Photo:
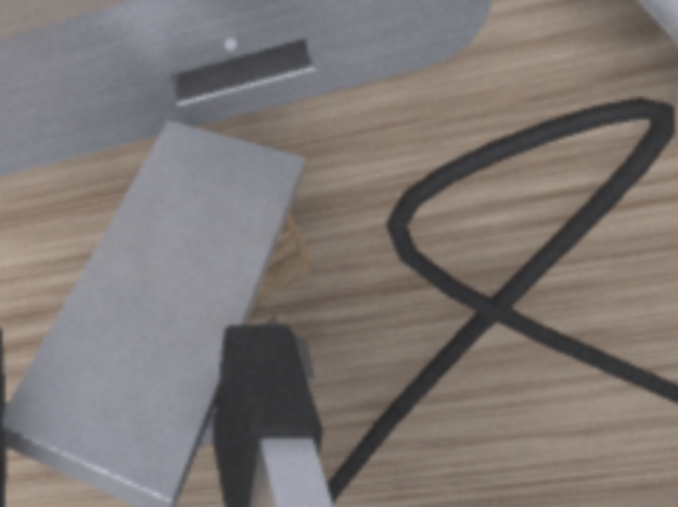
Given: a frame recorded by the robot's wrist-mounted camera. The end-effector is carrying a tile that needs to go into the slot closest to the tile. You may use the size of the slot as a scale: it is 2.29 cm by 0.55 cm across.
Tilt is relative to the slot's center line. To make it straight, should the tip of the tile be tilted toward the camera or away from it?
The tip should be tilted 4° away from the camera.
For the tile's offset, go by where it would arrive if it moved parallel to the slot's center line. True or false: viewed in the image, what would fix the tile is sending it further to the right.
True
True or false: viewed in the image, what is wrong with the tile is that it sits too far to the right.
False
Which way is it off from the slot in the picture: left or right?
Left
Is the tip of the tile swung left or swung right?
It's swung right.
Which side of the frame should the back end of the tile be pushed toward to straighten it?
Right
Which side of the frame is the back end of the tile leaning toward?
Left
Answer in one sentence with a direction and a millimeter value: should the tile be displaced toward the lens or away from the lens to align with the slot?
It should be displaced 7.0 mm toward the lens.
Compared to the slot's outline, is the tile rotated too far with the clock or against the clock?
with
